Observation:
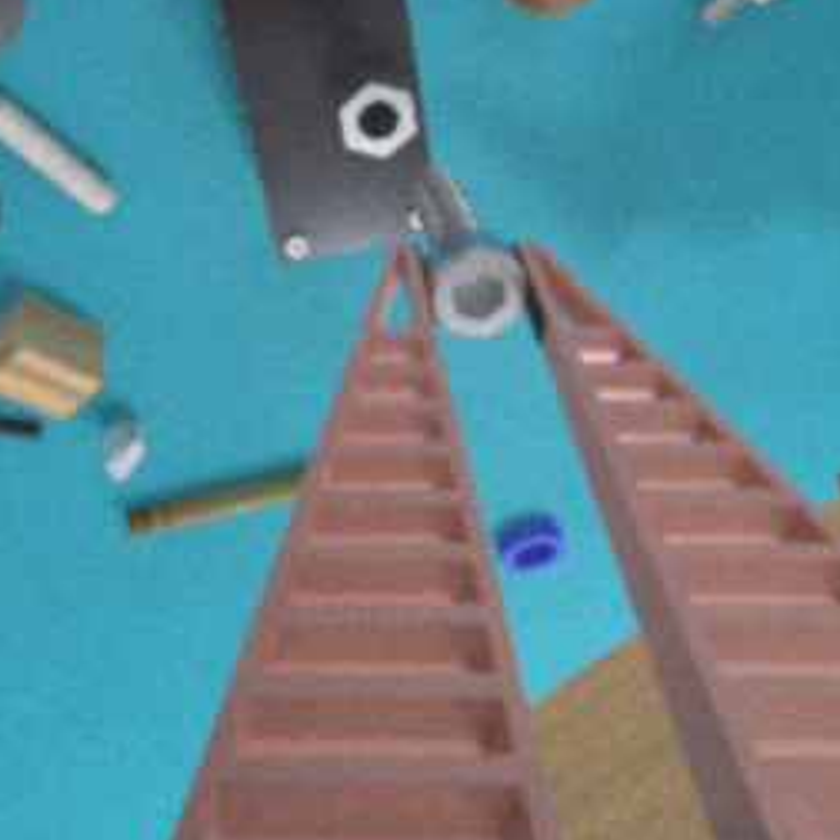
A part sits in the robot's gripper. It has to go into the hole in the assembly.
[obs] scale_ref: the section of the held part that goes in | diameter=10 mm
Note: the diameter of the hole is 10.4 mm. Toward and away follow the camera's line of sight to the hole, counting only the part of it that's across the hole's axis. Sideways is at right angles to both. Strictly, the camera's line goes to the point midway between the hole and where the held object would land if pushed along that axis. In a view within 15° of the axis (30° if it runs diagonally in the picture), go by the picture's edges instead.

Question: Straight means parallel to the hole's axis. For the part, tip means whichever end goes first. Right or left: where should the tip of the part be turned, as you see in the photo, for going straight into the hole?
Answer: left
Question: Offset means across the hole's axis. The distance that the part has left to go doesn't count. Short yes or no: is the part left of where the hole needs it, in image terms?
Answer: No
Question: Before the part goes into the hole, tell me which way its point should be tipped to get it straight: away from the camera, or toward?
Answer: Toward
